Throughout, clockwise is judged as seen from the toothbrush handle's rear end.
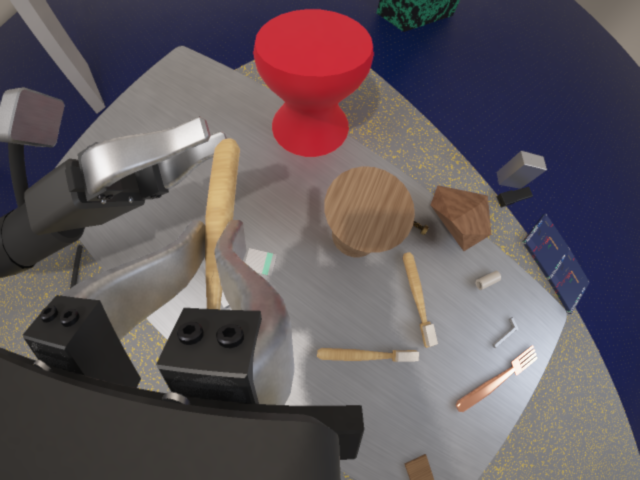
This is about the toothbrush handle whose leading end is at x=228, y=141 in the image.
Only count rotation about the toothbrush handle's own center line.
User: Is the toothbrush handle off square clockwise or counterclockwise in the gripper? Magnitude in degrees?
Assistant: Counterclockwise, 8 degrees
